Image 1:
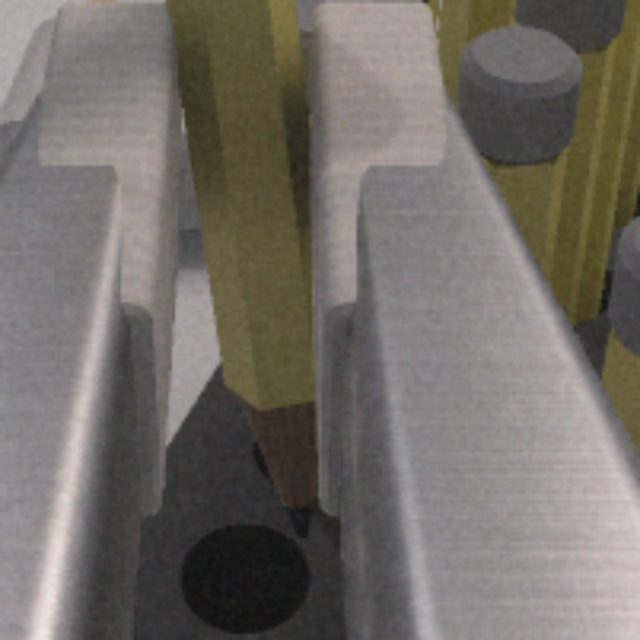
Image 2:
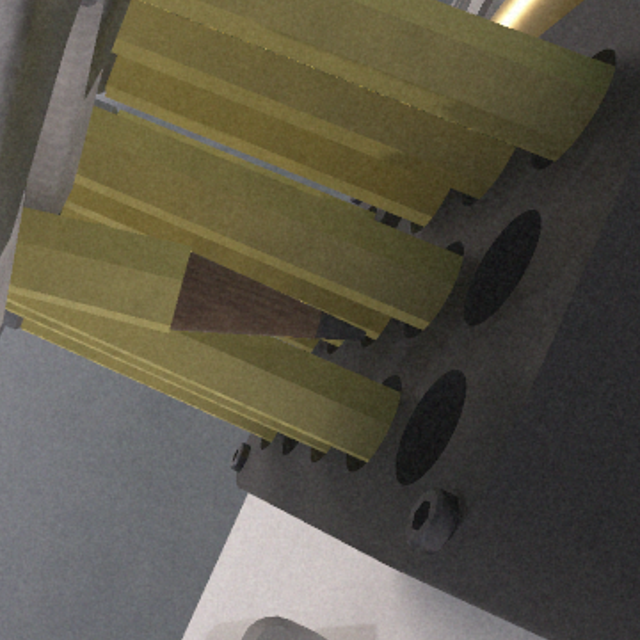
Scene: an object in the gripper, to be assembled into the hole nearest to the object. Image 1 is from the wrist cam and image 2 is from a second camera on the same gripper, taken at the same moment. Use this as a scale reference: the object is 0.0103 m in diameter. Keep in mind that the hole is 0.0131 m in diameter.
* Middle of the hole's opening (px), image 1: (245, 577)
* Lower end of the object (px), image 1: (302, 535)
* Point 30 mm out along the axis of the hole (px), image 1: (242, 367)
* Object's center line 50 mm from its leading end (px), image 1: (241, 78)
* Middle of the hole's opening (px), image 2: (429, 427)
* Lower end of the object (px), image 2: (364, 336)
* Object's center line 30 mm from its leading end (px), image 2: (86, 267)
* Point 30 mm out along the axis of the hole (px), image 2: (158, 308)
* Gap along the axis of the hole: 9.5 mm
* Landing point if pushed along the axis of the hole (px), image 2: (452, 373)
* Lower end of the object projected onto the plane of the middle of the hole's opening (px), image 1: (301, 596)
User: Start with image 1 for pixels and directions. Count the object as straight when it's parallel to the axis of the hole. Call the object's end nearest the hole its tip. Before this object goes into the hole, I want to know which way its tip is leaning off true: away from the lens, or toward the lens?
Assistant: Toward the lens
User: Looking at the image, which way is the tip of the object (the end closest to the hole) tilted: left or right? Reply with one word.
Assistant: right
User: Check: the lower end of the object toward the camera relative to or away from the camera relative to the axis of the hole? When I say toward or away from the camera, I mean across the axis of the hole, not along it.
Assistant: Toward
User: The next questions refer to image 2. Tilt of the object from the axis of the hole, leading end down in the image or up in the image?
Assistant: Up
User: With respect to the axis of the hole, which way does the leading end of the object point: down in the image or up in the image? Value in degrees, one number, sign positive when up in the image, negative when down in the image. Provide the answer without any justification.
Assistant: 10
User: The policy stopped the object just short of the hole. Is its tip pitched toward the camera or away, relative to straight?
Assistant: Its tip is pitched toward the camera.
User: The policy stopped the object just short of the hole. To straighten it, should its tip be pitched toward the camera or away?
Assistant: Its tip should be pitched away from the camera.
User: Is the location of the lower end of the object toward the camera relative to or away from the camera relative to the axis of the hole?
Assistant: Away
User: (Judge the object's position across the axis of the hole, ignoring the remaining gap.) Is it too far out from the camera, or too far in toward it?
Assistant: Too far out from the camera, 1.1 mm.
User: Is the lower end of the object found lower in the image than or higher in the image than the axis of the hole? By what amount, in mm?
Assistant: Higher, 6.0 mm
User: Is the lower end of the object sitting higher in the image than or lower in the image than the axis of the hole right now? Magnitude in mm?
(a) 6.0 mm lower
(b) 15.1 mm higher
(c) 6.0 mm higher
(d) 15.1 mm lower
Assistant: c
